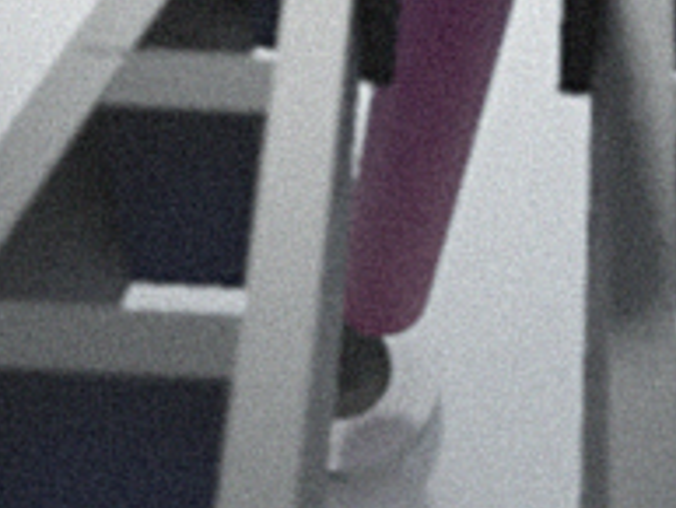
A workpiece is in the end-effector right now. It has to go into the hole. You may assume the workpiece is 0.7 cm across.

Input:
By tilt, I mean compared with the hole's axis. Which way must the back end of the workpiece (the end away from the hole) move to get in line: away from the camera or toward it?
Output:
Away from the camera
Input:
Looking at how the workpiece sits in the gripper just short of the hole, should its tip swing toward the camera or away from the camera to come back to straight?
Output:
Its tip should swing 5° toward the camera.
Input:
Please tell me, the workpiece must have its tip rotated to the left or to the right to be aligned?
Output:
To the right.
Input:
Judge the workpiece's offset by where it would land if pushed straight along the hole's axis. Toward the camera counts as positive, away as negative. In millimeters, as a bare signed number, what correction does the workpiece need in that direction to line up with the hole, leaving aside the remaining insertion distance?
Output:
3.1
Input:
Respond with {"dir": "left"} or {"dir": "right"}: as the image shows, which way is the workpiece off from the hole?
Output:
{"dir": "right"}
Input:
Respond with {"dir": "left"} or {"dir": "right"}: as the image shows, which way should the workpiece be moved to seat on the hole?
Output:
{"dir": "left"}
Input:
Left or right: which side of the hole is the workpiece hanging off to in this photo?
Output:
right
